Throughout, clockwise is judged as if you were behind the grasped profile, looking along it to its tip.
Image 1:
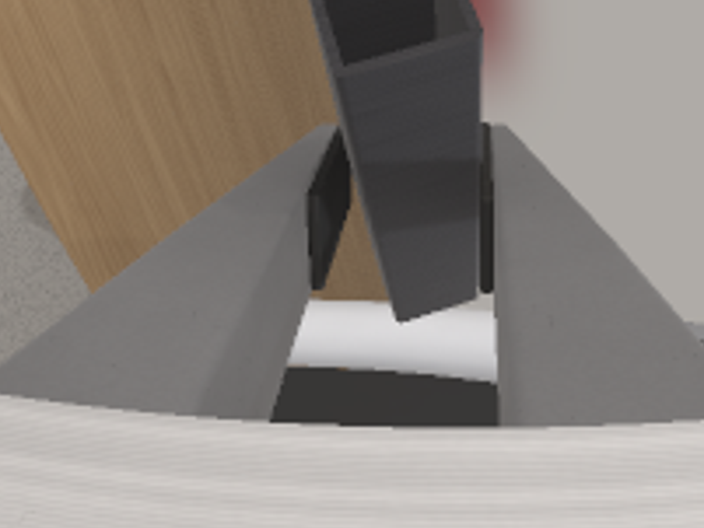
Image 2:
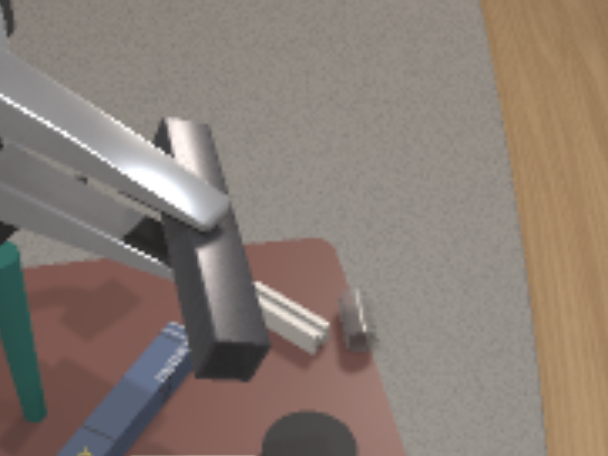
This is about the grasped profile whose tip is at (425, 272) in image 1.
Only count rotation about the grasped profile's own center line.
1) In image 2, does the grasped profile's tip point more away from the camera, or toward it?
toward
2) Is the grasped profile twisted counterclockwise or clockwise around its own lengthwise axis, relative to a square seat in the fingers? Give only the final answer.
counterclockwise
